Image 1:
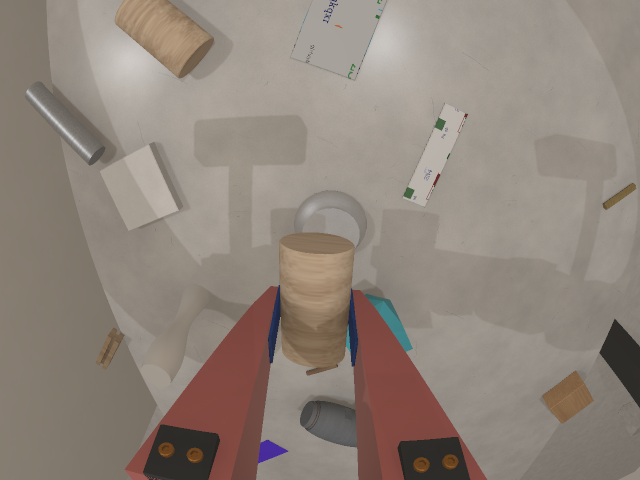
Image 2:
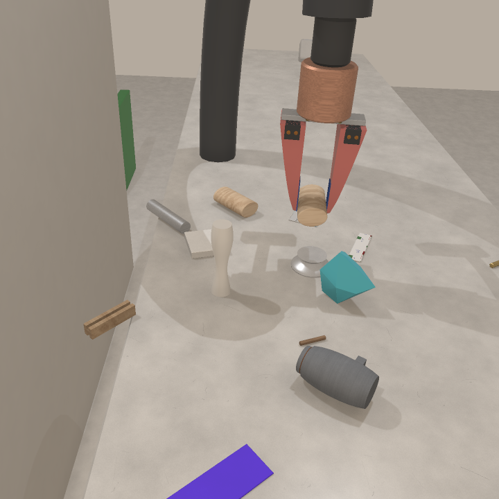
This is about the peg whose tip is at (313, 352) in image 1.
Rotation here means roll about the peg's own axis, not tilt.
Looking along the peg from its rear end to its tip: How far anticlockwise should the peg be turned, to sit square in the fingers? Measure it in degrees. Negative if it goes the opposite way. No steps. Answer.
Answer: 9
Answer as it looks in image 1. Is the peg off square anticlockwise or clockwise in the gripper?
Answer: Clockwise
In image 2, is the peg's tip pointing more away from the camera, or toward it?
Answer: Toward
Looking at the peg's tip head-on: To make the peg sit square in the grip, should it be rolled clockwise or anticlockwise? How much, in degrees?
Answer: Clockwise, 9°
